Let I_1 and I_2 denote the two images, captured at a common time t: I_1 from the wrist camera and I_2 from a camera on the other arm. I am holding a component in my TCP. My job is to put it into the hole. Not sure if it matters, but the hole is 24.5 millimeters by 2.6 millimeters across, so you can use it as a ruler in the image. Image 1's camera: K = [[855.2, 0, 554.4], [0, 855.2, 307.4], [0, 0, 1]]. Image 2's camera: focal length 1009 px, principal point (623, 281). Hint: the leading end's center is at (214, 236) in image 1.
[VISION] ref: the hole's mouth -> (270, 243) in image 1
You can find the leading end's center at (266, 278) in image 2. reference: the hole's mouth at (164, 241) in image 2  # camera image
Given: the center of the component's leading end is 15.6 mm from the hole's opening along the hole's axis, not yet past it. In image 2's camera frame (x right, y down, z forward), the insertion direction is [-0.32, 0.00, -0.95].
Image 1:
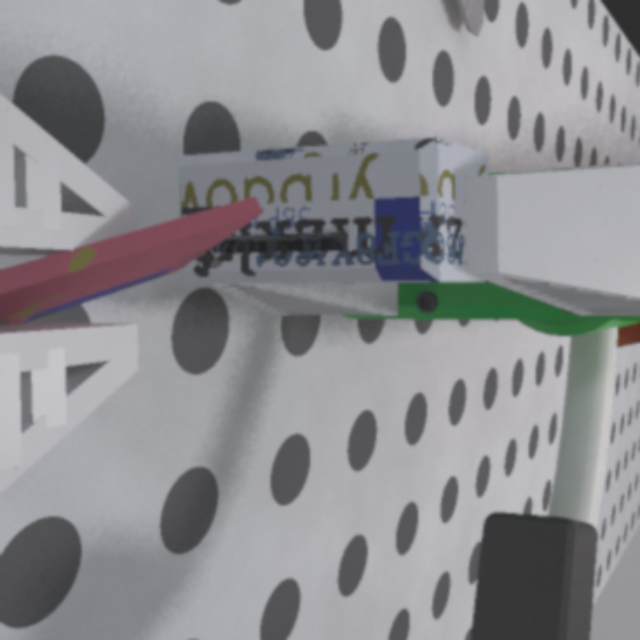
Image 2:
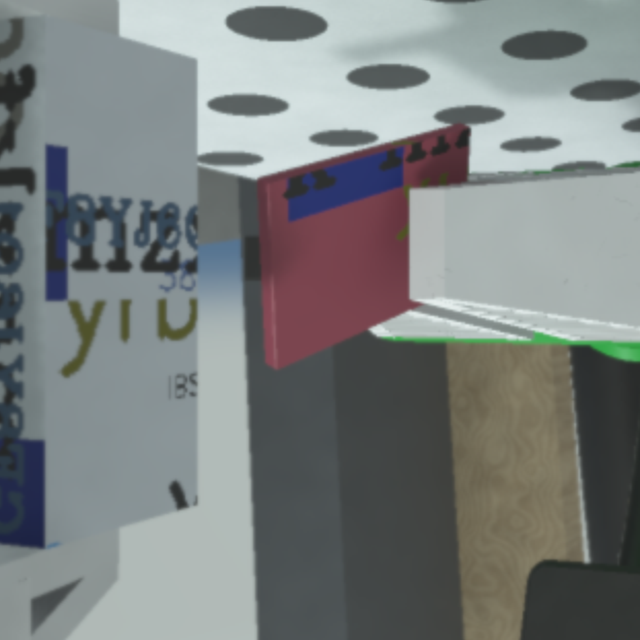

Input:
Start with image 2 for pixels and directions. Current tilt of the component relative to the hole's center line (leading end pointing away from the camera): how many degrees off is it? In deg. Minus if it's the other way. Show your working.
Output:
Leading end at (266, 278)
20 mm back along its center line: (397, 231)
If it were straight, that would be at (364, 278)
The difference has a component of 40.2 px towards the camera
At about 6.63 px/mm, that's 40.2 / 6.63 = 6.1 mm
Its back end leans asin(6.1 / 20) = 18° that way, so its leading end points away from the camera
Final answer: 18
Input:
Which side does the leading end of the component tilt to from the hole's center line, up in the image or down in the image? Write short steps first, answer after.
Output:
Leading end at (266, 278)
20 mm back along its center line: (397, 231)
If it were straight, that would be at (364, 278)
The difference has a component of 48.4 px up in the image
At about 7.63 px/mm, that's 48.4 / 7.63 = 6.3 mm
Its back end leans asin(6.3 / 20) = 18° that way, so its leading end points down in the image
Final answer: Down
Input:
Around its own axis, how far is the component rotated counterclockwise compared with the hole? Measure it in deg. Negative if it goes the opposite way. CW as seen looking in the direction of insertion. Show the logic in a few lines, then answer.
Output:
Across its leading end, its midline runs from (261, 180) to (270, 367)
Matched to the hole, that would run from (239, 175) to (290, 375)
So it's rolled about 19° counterclockwise
Final answer: 19
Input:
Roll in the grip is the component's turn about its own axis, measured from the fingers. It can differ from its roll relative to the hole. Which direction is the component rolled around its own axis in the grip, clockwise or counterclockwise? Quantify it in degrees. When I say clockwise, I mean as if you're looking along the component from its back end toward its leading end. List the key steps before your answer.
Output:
Across its leading end, its midline runs from (261, 180) to (270, 367)
Square in the fingers, that would run from (243, 175) to (287, 374)
So it's rolled about 16° counterclockwise
Final answer: 16 degrees counterclockwise
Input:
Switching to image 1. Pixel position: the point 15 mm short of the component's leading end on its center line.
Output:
(93, 274)
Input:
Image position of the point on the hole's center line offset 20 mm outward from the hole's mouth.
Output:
(162, 236)
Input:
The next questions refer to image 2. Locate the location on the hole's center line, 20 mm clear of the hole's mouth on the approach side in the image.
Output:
(291, 247)
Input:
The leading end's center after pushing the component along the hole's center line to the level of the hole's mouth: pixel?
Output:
(164, 277)
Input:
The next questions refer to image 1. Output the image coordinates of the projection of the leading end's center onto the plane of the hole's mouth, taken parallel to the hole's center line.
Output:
(292, 242)
